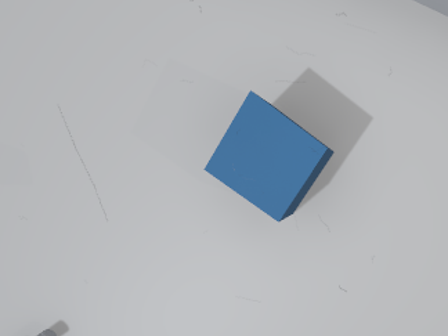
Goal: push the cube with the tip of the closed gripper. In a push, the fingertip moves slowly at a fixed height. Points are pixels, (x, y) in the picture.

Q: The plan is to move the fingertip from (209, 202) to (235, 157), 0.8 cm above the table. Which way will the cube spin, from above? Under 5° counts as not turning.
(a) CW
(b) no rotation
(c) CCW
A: a
